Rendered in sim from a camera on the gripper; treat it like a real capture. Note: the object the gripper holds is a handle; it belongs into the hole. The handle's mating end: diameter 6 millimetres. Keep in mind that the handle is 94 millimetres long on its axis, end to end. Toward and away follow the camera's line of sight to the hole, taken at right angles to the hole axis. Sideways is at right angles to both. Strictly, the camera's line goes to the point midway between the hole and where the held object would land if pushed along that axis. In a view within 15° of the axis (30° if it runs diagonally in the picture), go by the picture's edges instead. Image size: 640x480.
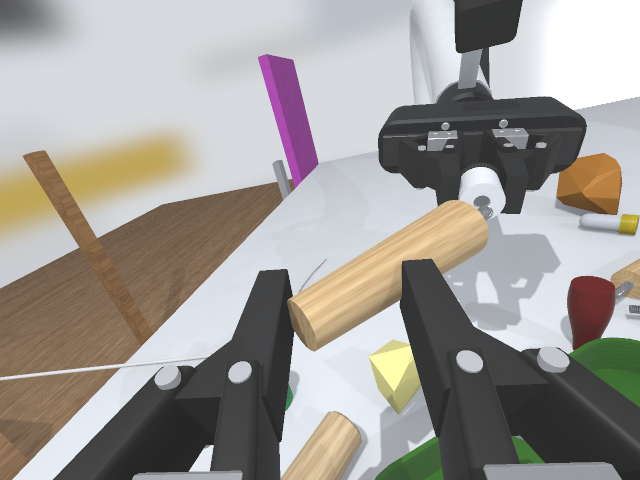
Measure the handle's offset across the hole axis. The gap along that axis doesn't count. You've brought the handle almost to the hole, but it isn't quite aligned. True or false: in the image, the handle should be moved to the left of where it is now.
True

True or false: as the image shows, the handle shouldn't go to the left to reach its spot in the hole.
False

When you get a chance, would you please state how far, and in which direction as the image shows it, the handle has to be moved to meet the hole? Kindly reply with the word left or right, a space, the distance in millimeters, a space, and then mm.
left 1.1 mm

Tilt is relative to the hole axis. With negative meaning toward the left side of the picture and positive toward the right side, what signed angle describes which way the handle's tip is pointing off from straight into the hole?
+32.5°

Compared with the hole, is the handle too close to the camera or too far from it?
Too close

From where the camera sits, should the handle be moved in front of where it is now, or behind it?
behind

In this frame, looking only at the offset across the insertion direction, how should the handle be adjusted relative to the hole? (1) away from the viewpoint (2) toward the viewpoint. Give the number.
1
